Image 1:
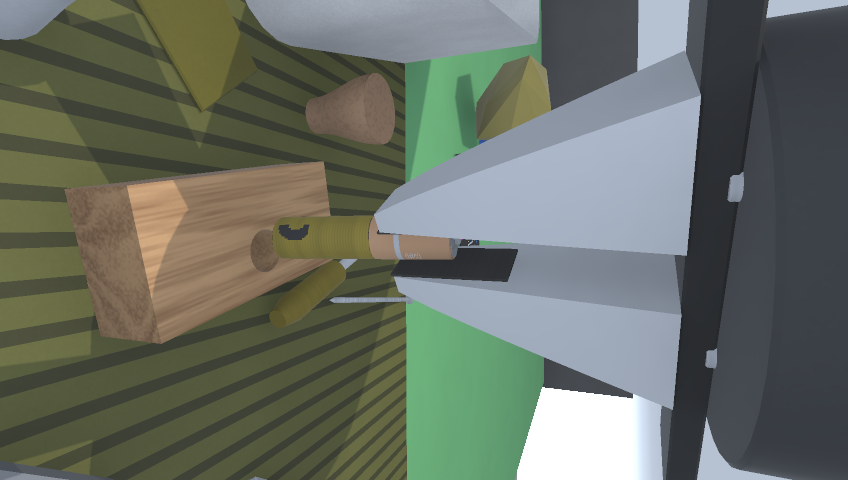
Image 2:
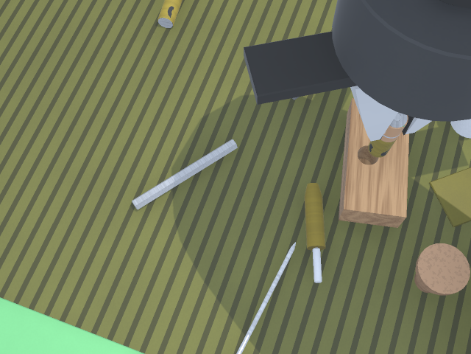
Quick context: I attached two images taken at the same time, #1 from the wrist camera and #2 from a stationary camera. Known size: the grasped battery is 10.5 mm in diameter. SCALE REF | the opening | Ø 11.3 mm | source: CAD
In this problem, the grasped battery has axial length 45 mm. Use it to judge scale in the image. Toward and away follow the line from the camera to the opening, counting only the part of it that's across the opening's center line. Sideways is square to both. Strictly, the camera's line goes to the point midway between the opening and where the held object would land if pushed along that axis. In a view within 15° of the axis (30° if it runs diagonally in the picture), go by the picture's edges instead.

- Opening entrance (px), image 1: (265, 250)
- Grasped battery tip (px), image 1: (282, 237)
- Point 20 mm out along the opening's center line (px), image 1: (330, 251)
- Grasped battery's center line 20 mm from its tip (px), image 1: (356, 237)
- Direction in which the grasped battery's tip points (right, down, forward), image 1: [-0.97, 0.00, 0.24]
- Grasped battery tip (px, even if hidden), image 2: (378, 148)
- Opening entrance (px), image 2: (368, 155)
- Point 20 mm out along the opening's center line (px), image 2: (376, 138)
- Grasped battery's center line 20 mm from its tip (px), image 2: (385, 135)
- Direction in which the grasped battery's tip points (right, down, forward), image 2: [0.06, 0.26, 0.96]
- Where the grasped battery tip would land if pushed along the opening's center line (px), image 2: (375, 153)
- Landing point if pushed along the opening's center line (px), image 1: (260, 237)

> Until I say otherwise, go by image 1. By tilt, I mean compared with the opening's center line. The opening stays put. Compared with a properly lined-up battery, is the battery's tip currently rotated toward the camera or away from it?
The tip is rotated 8° toward the camera.

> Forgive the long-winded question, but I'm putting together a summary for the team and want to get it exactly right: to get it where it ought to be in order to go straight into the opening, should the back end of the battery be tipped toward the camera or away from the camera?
Toward

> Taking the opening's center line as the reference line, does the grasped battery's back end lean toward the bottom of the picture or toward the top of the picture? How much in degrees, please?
1 deg up

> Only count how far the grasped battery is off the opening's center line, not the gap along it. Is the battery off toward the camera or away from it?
toward

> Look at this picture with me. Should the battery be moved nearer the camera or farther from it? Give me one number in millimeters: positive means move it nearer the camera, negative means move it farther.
-2 mm

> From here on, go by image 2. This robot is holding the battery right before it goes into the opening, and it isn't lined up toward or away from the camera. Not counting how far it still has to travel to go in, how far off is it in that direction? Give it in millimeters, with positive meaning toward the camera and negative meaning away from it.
-2 mm

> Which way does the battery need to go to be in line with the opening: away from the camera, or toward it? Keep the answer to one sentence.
It needs to go toward the camera.
